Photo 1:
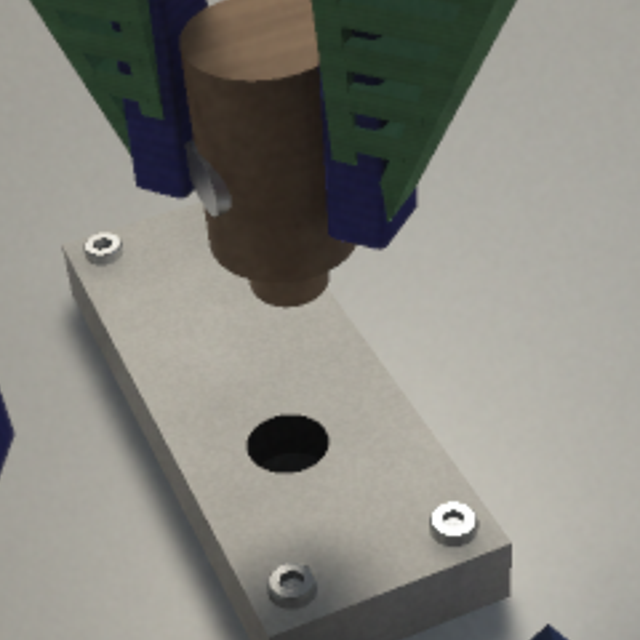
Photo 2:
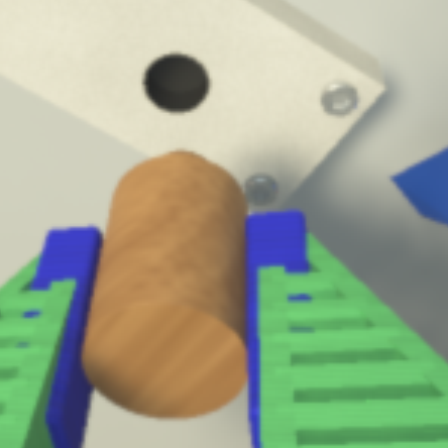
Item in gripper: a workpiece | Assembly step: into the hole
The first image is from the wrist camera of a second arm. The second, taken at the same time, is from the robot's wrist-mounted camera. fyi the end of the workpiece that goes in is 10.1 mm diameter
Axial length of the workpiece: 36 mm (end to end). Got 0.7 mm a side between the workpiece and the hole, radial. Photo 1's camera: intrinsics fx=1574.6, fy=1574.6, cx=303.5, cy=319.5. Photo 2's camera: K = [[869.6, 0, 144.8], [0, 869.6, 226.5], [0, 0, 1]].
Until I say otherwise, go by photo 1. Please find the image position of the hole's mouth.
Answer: (287, 443)

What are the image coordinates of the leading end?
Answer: (289, 282)

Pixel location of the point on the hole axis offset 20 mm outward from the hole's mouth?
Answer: (276, 334)

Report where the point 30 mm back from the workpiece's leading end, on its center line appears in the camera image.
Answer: (268, 79)

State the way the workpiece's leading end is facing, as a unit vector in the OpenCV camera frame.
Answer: [0.08, 0.75, 0.66]

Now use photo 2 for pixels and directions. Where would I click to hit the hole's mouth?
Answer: (176, 84)

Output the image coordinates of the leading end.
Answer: (182, 178)

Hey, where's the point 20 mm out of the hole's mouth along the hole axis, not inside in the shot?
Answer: (168, 146)

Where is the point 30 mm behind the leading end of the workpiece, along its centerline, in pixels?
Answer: (168, 327)

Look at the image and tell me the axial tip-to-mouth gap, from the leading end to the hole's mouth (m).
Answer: 0.029 m

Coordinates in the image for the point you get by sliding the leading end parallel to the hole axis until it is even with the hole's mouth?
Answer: (191, 80)

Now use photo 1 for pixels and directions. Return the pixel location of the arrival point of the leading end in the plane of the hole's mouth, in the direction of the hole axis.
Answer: (305, 447)

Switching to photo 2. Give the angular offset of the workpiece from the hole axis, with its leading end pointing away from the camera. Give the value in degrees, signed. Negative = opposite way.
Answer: -1

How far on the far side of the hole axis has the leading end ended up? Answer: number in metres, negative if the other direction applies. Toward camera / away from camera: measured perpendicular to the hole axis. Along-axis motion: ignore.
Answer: -0.001
